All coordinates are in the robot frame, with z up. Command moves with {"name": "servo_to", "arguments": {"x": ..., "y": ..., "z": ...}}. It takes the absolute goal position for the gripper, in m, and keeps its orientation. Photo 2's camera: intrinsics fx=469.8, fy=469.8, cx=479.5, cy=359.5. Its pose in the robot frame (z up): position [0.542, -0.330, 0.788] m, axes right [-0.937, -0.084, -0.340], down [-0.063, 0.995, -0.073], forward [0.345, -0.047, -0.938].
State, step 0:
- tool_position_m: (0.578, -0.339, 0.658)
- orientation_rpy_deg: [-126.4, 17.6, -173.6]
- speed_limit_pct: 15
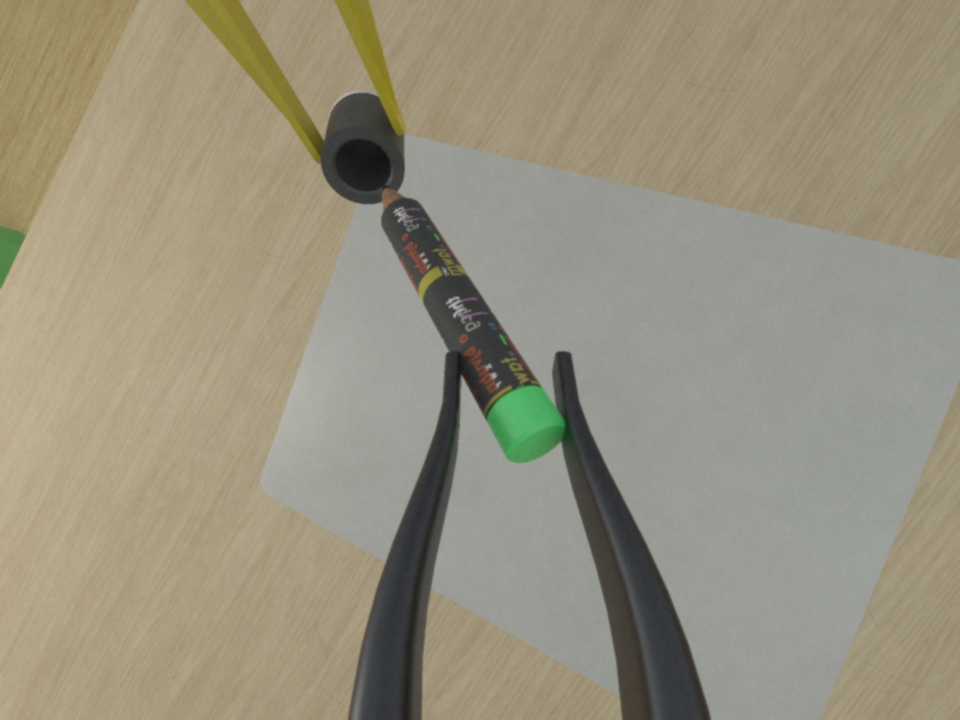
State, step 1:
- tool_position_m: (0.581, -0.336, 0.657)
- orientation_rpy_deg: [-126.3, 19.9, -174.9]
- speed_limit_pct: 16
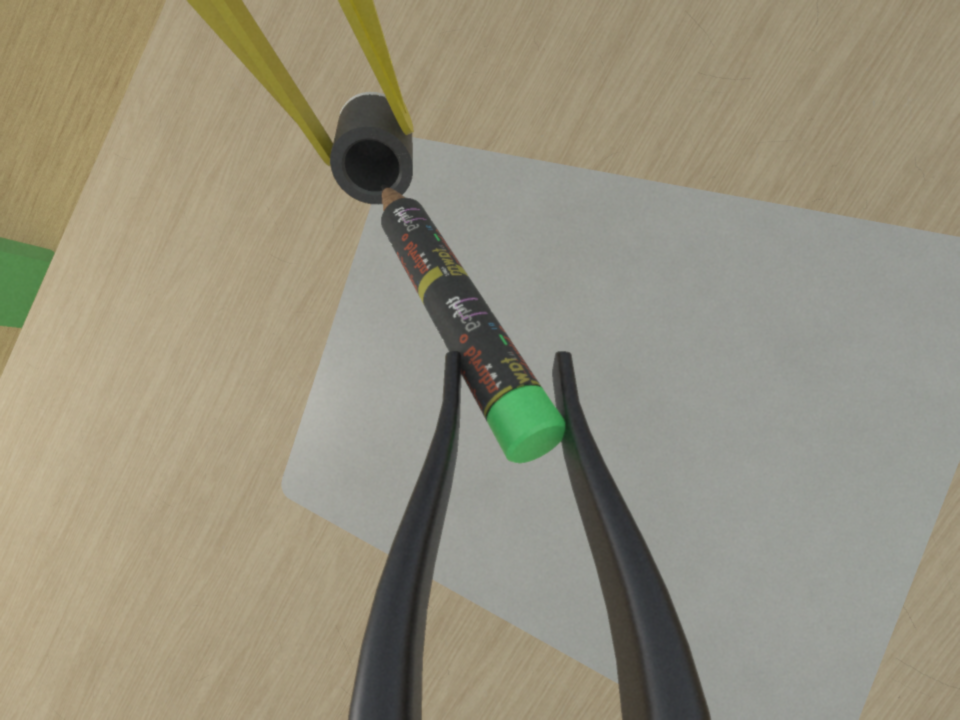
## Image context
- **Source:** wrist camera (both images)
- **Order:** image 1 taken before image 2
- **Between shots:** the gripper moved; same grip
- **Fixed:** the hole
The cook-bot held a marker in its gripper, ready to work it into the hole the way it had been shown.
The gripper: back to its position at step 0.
{"name": "servo_to", "arguments": {"x": 0.578, "y": -0.339, "z": 0.658}}
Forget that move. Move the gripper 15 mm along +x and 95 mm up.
{"name": "servo_to", "arguments": {"x": 0.596, "y": -0.336, "z": 0.752}}
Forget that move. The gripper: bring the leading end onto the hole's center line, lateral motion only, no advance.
{"name": "servo_to", "arguments": {"x": 0.585, "y": -0.337, "z": 0.661}}
